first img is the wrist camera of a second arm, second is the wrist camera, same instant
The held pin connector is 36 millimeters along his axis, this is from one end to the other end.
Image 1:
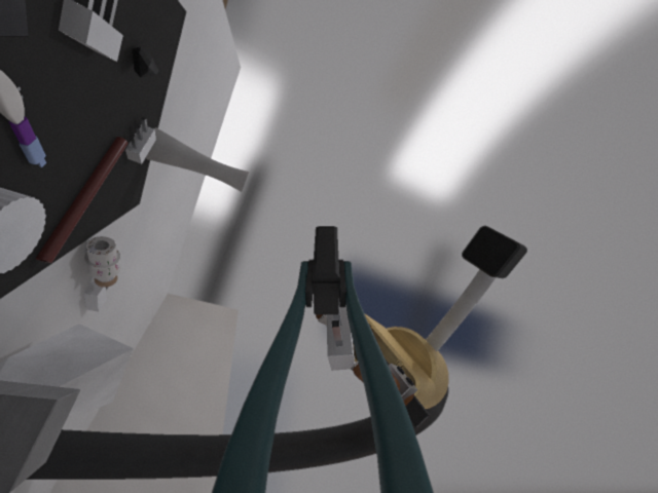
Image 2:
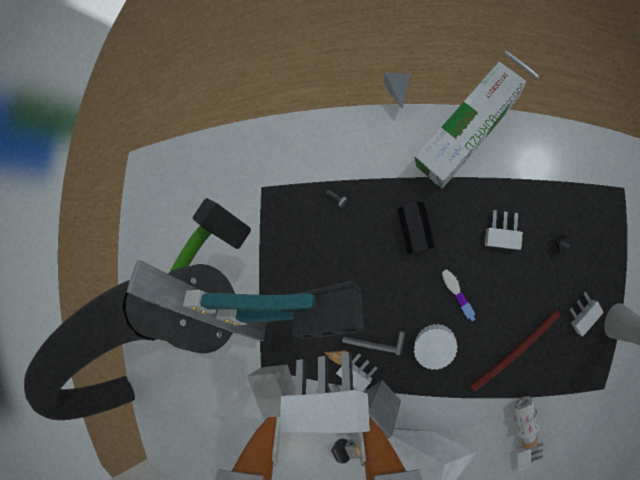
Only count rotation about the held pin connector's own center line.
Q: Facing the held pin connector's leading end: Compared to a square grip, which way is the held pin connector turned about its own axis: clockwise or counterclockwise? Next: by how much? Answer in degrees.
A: clockwise, 30 degrees
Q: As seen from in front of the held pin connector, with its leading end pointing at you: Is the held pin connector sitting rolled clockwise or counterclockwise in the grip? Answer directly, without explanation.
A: clockwise
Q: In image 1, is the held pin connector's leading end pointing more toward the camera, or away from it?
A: toward
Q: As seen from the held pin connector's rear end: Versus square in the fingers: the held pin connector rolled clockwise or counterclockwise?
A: counterclockwise
